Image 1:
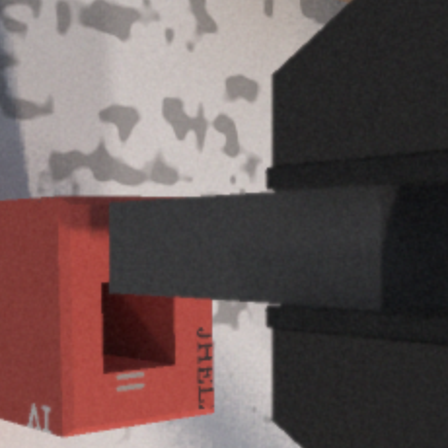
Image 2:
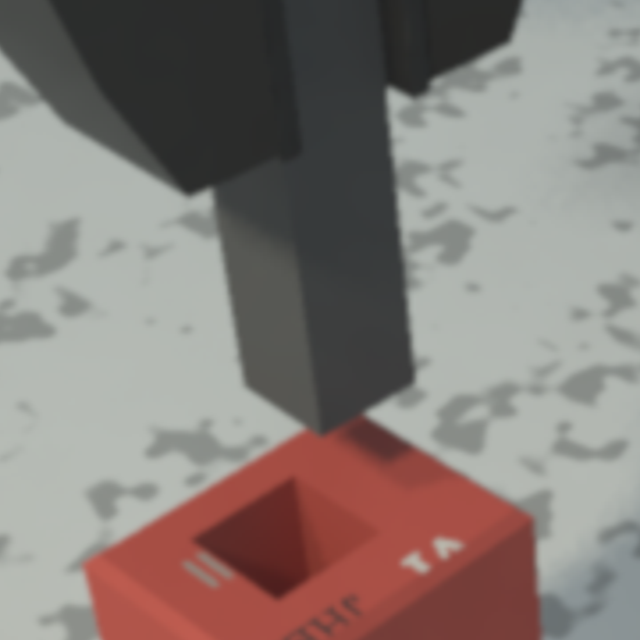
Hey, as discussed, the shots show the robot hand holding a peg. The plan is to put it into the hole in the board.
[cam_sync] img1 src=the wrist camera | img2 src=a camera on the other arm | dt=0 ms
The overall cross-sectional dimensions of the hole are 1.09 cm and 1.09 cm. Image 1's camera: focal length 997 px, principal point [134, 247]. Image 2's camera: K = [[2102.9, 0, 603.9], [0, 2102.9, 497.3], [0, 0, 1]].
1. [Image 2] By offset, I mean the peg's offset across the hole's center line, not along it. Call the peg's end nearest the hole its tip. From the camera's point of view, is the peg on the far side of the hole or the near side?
The far side
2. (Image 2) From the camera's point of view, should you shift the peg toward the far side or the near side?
The near side
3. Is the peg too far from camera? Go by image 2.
Yes
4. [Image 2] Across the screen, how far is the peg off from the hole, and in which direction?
5.3 mm to the right
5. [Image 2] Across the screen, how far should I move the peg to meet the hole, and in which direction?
5.3 mm to the left
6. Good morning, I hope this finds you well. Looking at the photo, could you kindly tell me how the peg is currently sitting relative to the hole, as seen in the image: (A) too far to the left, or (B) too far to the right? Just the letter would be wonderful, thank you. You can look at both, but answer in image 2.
B
